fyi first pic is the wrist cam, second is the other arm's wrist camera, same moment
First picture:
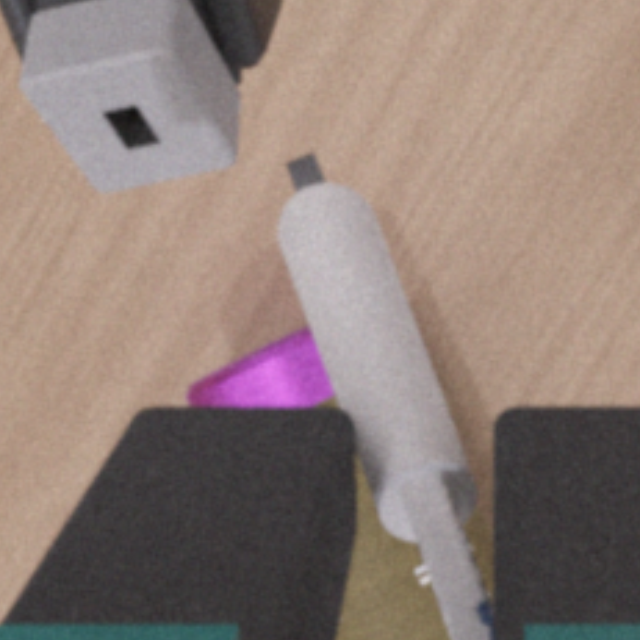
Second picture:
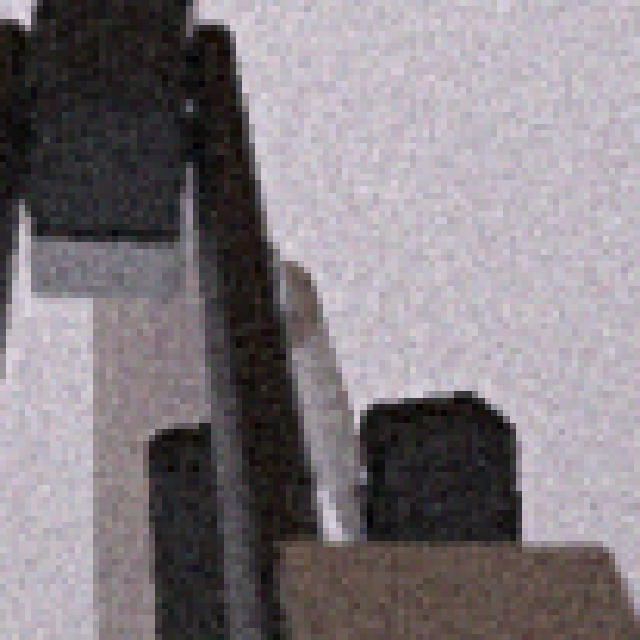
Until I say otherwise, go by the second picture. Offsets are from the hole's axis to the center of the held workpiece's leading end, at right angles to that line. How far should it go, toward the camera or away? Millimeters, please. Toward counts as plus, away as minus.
+2.8 mm
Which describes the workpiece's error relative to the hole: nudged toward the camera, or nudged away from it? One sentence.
It's nudged away from the camera.
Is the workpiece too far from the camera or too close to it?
Too far from the camera, by 2.8 mm.
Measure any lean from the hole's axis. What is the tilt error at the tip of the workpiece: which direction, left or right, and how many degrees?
Left, 16°
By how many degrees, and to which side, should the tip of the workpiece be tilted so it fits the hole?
16° to the right
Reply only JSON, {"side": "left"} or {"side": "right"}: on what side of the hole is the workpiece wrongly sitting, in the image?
{"side": "right"}
